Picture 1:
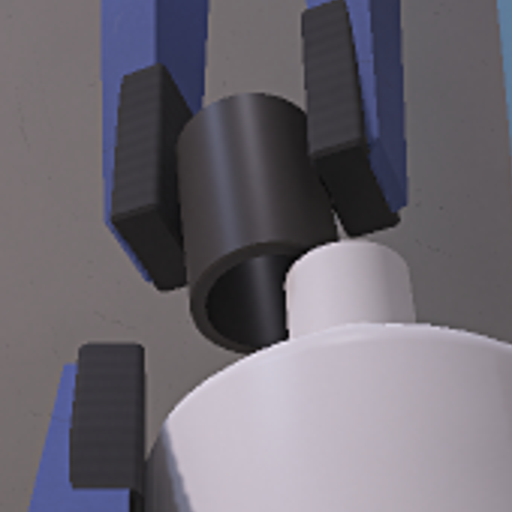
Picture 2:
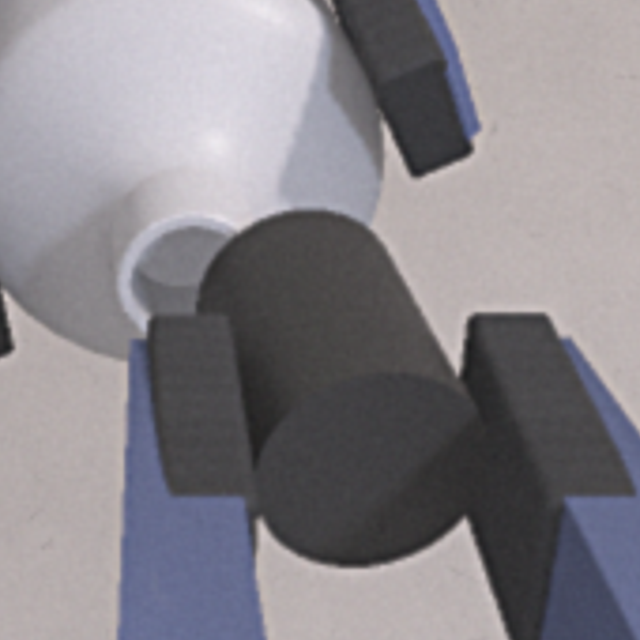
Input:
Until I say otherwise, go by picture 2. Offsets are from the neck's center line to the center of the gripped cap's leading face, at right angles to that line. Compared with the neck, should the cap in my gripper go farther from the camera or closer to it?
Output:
It should go closer to the camera.

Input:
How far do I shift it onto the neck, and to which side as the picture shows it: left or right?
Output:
8.0 mm to the left

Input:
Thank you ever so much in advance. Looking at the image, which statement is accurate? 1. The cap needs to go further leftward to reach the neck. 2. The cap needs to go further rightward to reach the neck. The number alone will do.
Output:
1

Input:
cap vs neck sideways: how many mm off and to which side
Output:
8.0 mm, right

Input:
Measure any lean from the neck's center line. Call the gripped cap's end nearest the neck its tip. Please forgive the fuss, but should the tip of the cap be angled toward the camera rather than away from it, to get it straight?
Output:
No

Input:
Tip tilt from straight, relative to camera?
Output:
5° toward the camera.

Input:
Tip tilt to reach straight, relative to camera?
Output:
5° away from the camera.

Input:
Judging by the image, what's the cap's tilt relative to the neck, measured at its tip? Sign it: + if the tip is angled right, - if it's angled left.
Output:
-4°
